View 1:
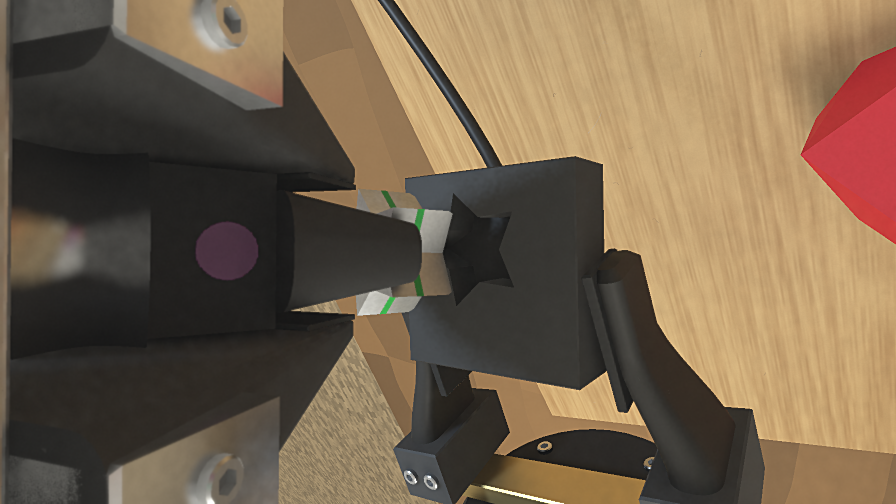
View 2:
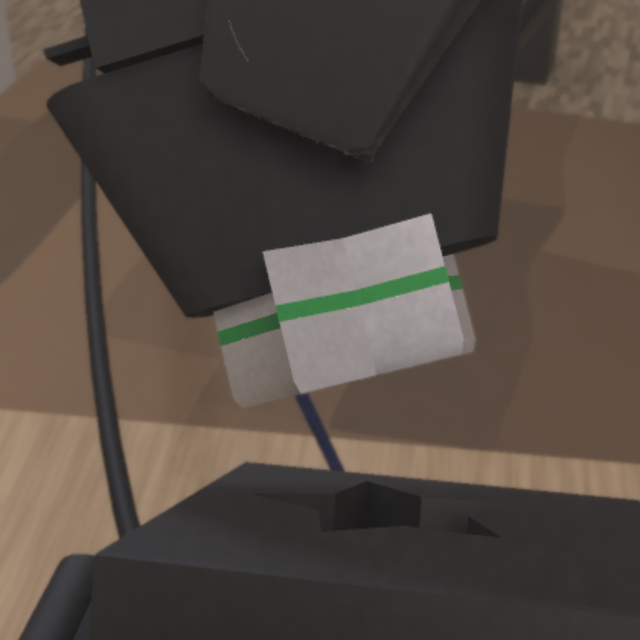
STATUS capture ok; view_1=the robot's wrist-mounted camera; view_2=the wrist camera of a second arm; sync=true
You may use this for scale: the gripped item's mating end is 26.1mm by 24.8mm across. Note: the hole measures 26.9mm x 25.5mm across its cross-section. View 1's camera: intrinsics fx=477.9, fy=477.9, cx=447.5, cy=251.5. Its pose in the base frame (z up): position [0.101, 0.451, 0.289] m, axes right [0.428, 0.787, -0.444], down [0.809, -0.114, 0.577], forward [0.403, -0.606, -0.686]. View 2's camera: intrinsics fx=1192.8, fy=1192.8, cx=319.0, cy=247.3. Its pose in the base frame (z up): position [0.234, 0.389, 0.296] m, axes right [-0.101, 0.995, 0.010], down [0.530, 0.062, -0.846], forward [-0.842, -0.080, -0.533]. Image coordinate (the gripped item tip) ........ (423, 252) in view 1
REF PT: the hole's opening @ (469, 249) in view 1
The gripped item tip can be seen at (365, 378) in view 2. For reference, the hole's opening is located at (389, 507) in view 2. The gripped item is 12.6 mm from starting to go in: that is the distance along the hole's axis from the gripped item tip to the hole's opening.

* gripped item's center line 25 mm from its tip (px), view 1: (308, 251)
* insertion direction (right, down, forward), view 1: [0.61, -0.04, 0.79]
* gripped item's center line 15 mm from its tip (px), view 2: (329, 233)
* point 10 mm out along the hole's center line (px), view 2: (395, 407)
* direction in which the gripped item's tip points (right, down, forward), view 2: [0.24, 0.96, -0.12]
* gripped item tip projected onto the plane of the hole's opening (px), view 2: (357, 504)
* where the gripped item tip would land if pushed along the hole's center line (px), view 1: (458, 250)
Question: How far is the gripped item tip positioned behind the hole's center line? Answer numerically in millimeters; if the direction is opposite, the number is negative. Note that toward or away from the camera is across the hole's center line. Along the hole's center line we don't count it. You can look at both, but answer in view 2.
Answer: 0.3
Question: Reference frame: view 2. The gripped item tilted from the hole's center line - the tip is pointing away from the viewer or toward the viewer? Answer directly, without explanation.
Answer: toward
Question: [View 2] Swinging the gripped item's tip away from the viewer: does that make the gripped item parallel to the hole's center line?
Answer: yes
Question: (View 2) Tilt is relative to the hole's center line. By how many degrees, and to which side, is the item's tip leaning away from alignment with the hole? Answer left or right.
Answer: 17.6 degrees, right
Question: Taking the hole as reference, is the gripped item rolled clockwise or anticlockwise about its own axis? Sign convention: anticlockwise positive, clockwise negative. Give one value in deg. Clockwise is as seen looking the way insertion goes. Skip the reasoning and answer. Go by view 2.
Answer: 0.0
